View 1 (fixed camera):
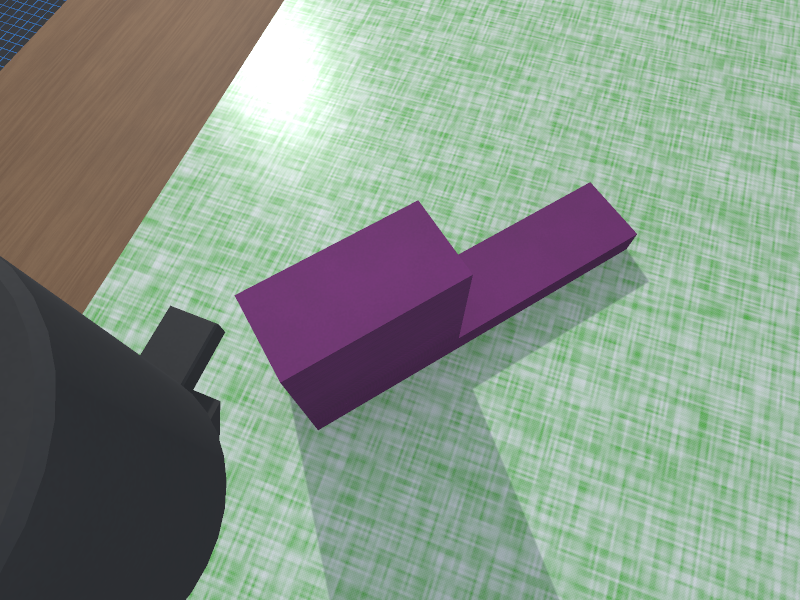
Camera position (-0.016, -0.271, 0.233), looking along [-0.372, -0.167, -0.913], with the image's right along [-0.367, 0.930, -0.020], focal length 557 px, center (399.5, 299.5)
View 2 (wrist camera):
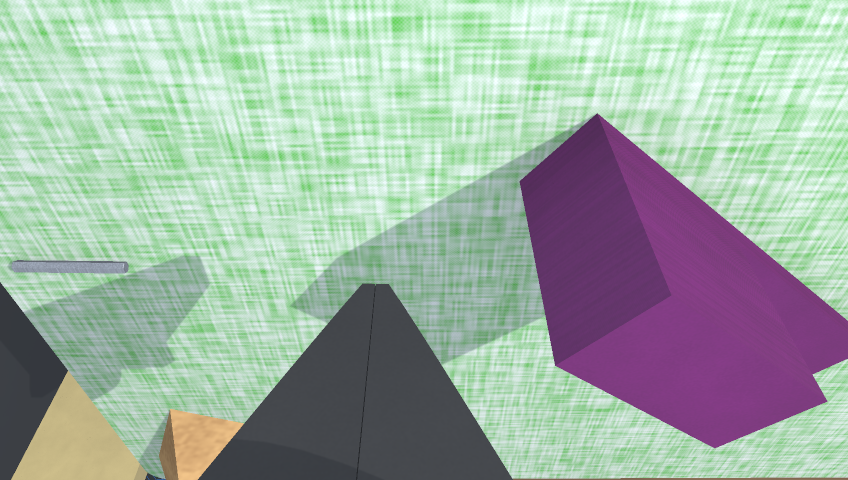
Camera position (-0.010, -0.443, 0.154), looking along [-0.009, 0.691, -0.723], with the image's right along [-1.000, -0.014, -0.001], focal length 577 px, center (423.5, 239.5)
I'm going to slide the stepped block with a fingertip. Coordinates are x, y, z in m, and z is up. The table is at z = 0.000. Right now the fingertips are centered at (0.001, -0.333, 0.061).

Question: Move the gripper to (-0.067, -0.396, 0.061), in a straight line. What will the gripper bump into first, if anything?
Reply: Nothing

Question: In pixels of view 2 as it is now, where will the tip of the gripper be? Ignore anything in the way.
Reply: (750, 69)

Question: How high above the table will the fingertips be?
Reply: 0.061 m

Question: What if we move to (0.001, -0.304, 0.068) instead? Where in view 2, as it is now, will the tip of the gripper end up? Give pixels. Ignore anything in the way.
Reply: (380, 390)

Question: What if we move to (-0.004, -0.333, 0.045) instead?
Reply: (396, 254)

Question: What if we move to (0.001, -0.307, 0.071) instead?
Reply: (379, 394)

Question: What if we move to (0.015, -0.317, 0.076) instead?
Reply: (316, 392)

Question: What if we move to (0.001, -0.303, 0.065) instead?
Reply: (380, 383)

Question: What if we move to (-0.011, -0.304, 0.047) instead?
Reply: (423, 329)

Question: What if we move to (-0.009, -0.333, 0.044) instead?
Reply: (415, 253)

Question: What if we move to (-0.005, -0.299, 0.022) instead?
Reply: (404, 277)
